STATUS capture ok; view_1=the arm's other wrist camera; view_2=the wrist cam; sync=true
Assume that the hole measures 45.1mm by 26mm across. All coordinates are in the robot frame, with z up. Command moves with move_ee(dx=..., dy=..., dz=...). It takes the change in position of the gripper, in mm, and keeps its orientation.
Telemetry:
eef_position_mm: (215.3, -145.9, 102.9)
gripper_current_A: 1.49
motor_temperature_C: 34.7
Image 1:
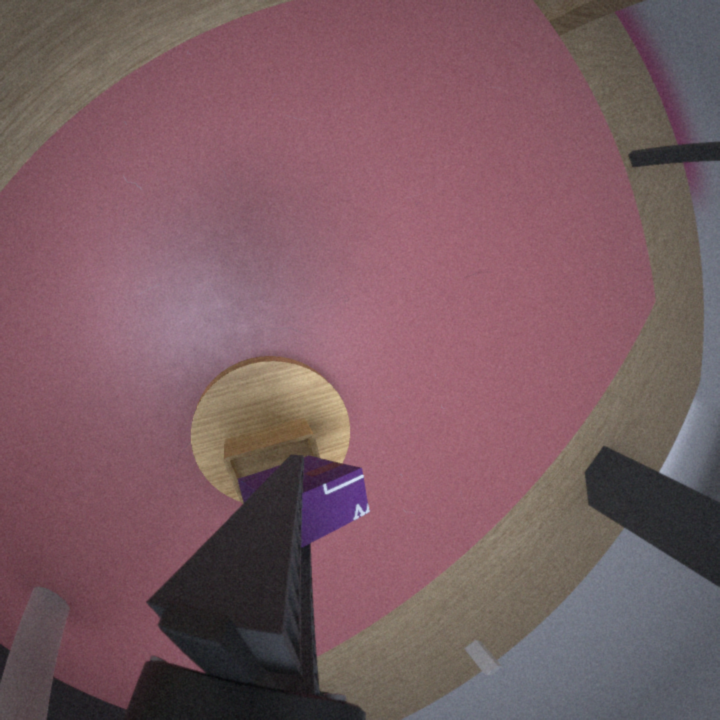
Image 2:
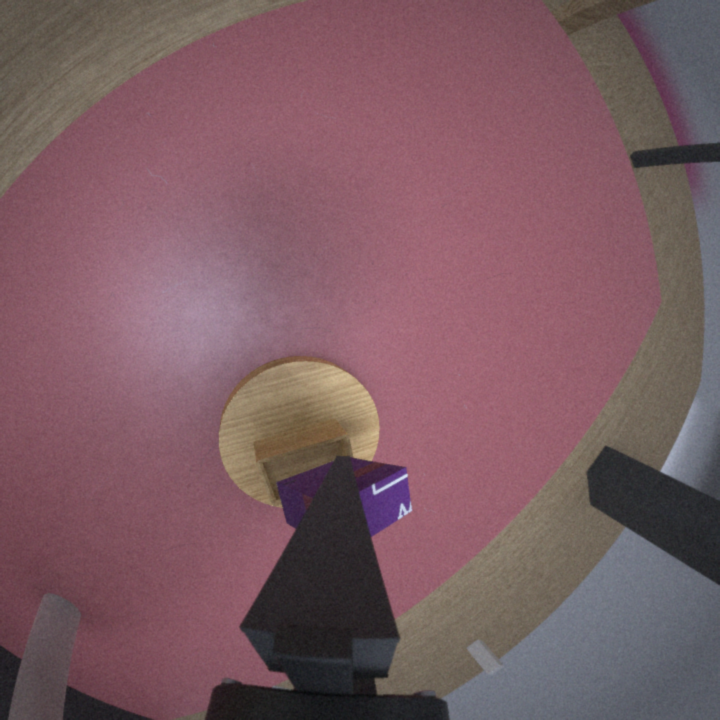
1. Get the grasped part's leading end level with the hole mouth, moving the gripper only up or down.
move_ee(dx=0.0, dy=0.0, dz=-20.4)
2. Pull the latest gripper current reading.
1.49 A
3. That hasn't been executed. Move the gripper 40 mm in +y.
move_ee(dx=0.0, dy=40.0, dz=0.0)
